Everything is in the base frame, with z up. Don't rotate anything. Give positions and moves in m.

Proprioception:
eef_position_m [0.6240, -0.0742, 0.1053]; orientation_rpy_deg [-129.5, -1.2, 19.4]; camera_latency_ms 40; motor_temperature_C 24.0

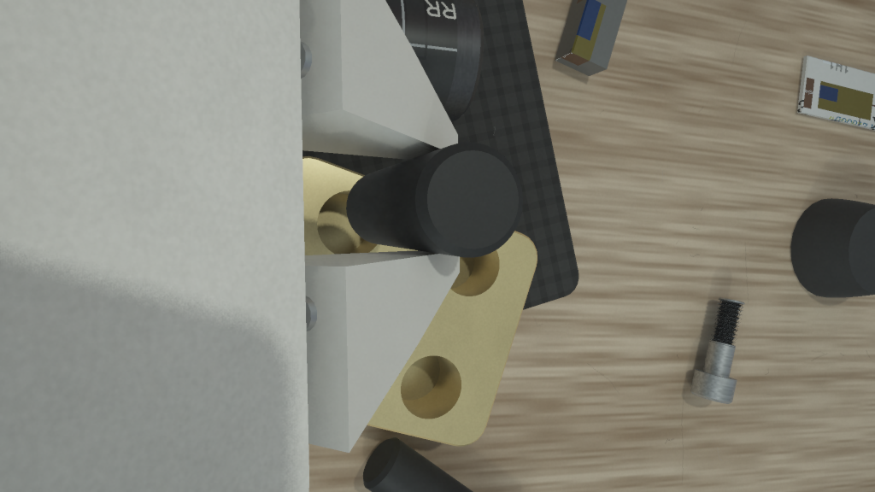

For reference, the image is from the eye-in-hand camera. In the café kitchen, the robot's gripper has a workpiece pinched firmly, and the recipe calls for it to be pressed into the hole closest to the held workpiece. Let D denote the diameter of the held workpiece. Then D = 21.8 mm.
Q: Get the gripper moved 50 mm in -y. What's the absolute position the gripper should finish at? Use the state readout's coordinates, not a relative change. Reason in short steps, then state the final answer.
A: Now at [0.6240, -0.0742, 0.1053]
Move by [0.0000, -0.0500, 0.0000]
x: 0.6240 + 0.0000 = 0.6240
y: -0.0742 - 0.0500 = -0.1242
z: 0.1053 + 0.0000 = 0.1053
So: [0.6240, -0.1242, 0.1053]
